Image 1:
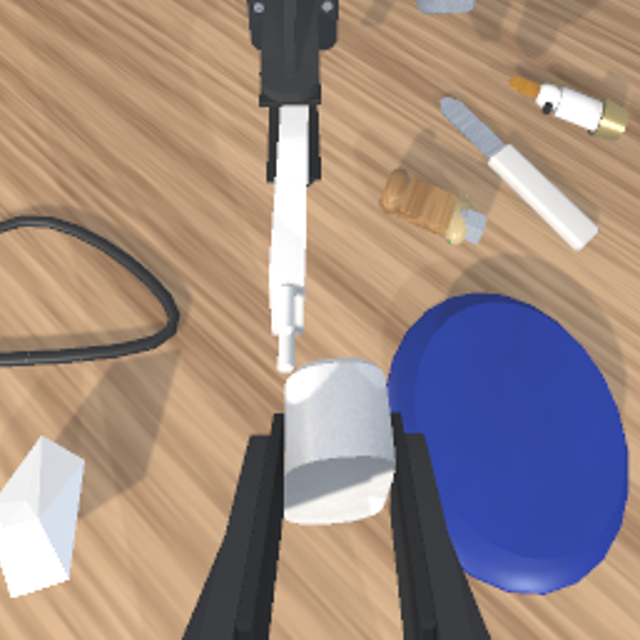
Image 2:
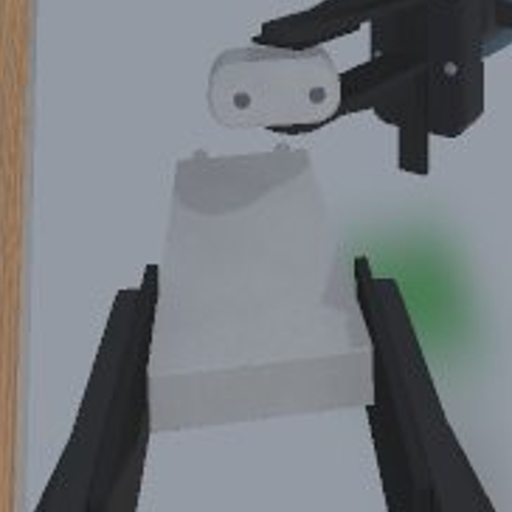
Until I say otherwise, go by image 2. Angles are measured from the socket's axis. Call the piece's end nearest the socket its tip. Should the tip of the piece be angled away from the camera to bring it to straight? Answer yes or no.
no
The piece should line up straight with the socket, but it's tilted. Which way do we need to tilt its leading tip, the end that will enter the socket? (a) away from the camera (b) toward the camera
b
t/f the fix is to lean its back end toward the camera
false
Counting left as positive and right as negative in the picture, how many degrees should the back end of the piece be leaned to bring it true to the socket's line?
3°
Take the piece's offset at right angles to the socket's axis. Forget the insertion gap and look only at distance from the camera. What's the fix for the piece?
Move it toward the camera.
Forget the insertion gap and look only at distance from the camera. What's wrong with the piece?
Too far from the camera.
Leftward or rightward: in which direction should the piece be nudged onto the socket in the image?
Rightward
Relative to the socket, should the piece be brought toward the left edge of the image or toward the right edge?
It should be brought toward the right edge.
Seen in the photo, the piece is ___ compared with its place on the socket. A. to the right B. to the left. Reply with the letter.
B
